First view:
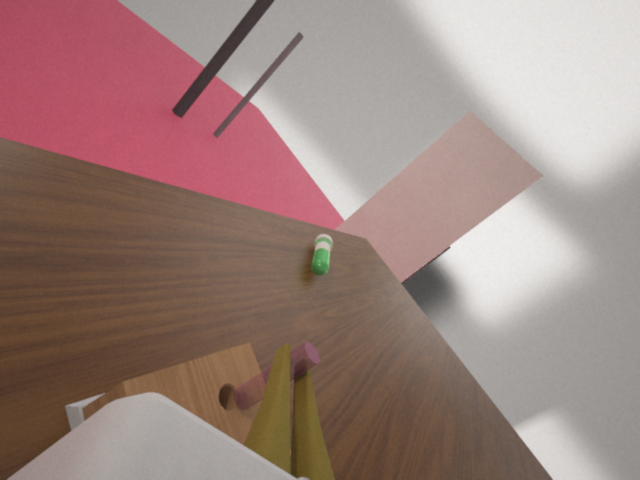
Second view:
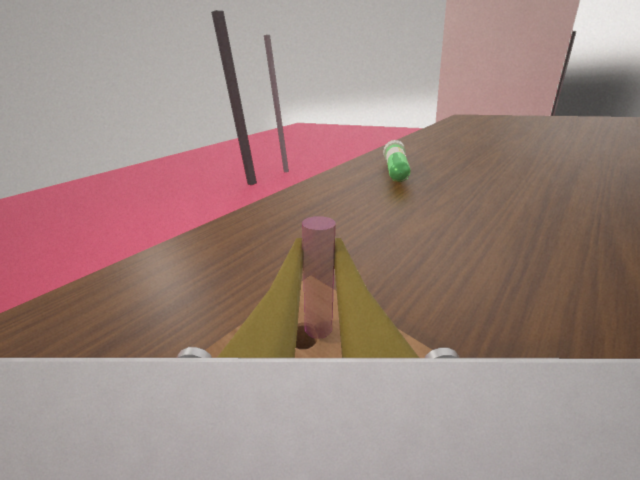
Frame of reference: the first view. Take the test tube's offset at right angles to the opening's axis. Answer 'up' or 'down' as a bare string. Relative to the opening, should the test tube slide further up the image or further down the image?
up
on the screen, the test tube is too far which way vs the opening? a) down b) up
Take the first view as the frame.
a
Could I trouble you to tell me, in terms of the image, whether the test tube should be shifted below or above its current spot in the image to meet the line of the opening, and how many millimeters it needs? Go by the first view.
Above, 3.3 mm
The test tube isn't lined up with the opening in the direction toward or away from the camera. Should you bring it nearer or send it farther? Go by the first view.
Nearer
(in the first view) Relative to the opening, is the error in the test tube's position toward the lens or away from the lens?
Away from the lens
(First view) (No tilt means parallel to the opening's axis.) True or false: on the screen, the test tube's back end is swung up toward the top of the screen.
True
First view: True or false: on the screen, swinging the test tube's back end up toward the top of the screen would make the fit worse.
True
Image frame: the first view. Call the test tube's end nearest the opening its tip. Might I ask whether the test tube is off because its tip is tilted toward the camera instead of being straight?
Yes
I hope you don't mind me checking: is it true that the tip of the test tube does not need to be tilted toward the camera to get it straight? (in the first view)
Yes
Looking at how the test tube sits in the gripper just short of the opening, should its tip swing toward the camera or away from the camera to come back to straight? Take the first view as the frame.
Its tip should swing 5.1° away from the camera.
